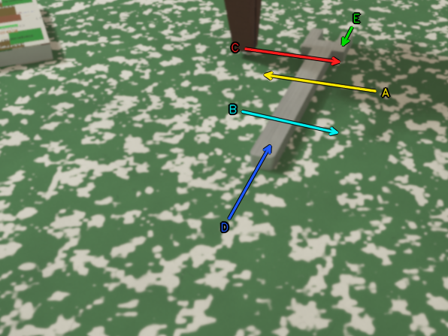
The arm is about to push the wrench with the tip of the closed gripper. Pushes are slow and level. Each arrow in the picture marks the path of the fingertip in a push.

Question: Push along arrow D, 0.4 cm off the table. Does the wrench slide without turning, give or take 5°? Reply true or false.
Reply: true

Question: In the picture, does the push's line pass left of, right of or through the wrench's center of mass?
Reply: Through it

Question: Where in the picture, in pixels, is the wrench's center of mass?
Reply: [305, 83]

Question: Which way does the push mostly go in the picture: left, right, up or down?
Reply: up

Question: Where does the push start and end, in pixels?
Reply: From [229, 218] to [269, 146]
